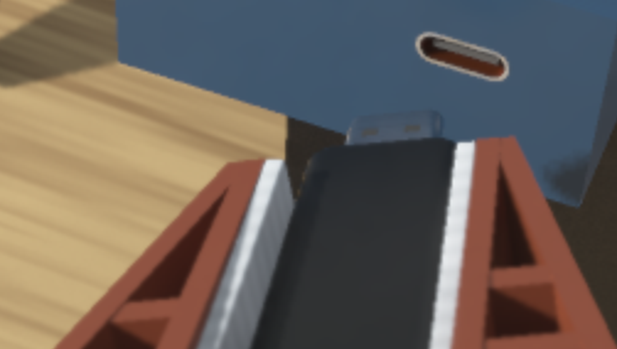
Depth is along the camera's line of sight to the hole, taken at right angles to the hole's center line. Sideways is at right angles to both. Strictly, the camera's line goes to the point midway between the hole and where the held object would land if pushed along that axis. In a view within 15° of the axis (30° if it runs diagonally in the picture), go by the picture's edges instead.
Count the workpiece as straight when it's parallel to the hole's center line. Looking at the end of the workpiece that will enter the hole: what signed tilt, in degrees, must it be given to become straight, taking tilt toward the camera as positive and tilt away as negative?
15.1°
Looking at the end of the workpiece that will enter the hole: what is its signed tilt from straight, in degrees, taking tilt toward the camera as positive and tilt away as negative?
-15.1°
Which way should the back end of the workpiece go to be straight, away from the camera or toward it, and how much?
Away from the camera, 15.1 degrees.
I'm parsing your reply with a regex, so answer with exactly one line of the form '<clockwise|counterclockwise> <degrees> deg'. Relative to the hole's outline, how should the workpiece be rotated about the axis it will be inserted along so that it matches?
clockwise 15.6 deg
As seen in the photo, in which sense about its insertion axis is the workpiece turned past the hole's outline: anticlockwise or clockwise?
anticlockwise
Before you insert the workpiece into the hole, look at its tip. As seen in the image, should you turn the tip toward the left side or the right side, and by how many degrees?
The right side, 10.8 degrees
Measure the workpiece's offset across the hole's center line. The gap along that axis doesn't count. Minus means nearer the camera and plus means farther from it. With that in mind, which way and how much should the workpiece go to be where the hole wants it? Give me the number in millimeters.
-1.4 mm
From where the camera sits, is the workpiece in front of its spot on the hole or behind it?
behind
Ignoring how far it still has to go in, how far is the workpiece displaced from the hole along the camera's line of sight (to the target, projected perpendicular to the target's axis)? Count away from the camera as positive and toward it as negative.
+1.4 mm
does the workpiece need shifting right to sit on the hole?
yes
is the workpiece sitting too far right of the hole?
no
